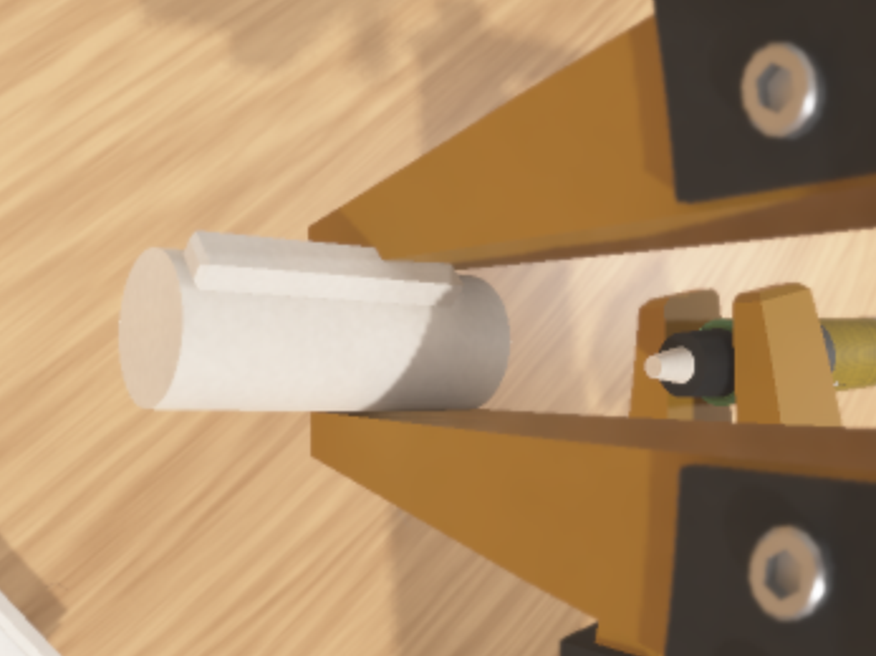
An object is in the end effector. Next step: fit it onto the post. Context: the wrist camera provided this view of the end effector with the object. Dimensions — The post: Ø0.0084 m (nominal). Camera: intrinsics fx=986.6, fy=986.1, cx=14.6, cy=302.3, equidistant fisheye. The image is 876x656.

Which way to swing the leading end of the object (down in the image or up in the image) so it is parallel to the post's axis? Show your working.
Leading end at [466, 343]
30 mm back along its center line: [184, 329]
If it were straight, that would be at [184, 348]
The difference has a component of 18.2 px up in the image
At about 12.5 px/mm, that's 18.2 / 12.5 = 1.5 mm
Its tail end leans asin(1.5 / 30) = 3° that way, so its leading end points down in the image
So: Up
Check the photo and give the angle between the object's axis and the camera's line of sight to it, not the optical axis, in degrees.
48
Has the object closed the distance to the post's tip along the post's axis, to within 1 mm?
No
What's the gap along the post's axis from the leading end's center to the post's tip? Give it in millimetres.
29.6 mm
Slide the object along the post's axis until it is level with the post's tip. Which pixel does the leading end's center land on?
[652, 338]
